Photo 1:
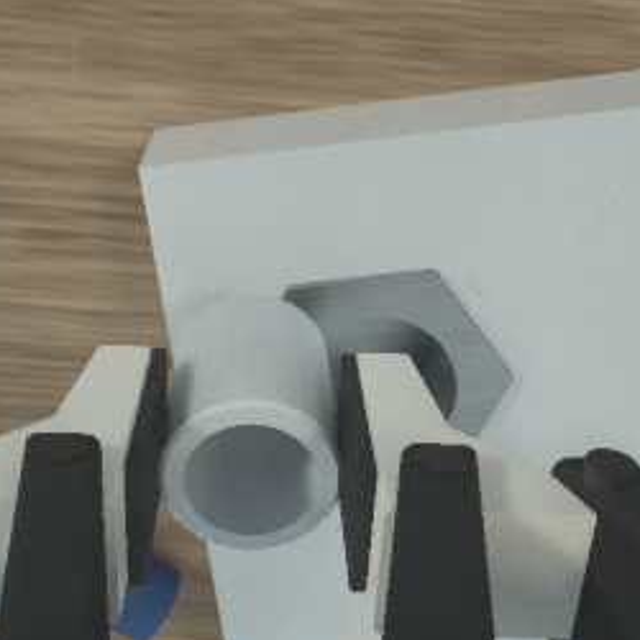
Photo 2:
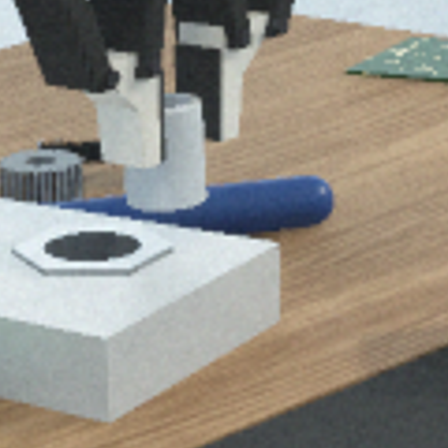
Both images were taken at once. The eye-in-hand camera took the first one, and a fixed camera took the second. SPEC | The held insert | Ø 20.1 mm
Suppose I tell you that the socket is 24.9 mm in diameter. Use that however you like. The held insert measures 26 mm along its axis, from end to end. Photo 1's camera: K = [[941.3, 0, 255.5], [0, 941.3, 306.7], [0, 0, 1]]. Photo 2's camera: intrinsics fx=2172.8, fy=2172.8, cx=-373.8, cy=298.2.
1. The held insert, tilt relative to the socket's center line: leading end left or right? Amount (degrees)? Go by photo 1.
0°
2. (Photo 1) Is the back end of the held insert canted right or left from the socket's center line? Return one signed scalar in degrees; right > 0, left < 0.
0
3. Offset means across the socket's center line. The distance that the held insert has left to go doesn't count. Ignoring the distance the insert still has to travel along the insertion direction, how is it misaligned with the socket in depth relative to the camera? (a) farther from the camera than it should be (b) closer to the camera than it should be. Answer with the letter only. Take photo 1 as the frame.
b
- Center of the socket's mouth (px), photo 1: (372,393)
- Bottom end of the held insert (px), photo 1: (251,362)
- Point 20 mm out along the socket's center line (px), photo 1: (388,471)
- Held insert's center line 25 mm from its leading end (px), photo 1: (251,476)
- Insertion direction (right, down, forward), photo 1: [0.01, -0.41, 0.91]
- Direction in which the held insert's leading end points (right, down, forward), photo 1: [0.00, -0.44, 0.90]
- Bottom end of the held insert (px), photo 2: (166,199)
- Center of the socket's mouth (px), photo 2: (91,246)
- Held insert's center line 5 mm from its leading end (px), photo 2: (165,181)
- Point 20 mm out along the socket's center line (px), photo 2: (89,172)
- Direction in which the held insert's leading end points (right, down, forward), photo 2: [0.13, 0.94, 0.30]
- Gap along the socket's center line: 10 mm
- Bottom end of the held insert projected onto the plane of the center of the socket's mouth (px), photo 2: (167,235)
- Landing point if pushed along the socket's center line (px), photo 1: (253,330)
